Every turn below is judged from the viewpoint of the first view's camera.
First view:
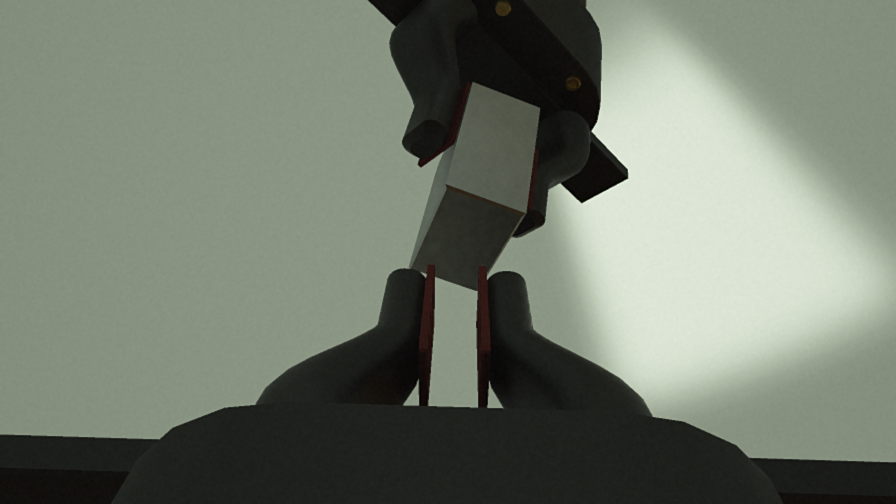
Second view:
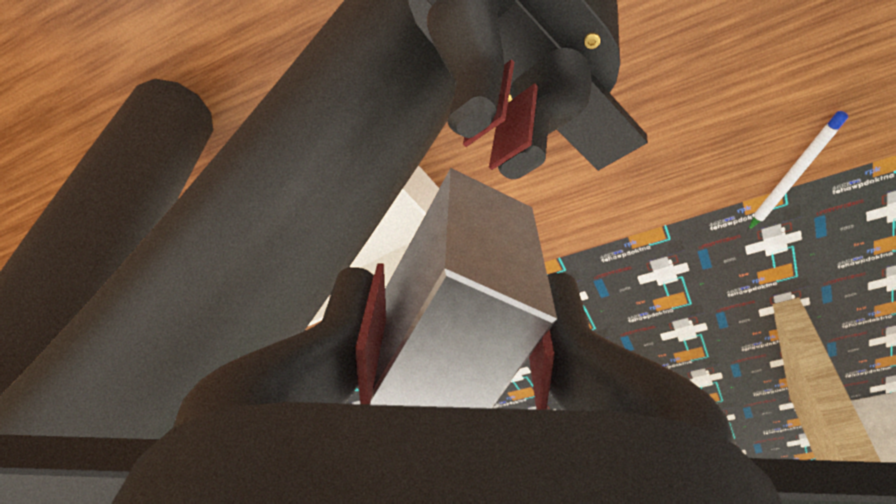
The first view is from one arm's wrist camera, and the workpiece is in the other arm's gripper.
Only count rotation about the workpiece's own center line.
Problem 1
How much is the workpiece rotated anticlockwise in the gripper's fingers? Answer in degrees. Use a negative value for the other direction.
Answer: 26

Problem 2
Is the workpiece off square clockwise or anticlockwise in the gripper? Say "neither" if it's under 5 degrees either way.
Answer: Anticlockwise
